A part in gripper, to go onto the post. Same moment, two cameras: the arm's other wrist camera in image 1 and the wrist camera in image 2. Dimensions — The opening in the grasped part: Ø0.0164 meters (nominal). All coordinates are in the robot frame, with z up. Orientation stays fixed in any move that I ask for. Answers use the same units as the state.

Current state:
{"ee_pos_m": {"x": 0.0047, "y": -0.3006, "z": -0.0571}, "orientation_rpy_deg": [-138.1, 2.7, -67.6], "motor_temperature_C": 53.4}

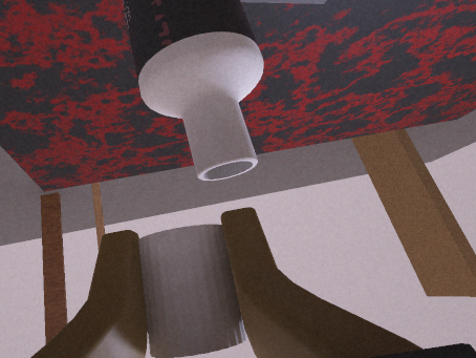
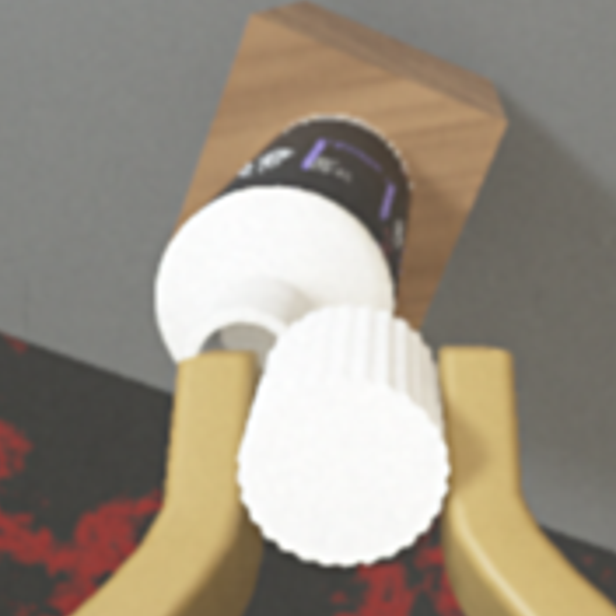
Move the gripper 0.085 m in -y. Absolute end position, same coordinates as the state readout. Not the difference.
{"x": 0.0047, "y": -0.3856, "z": -0.0571}
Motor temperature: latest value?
53.4 C
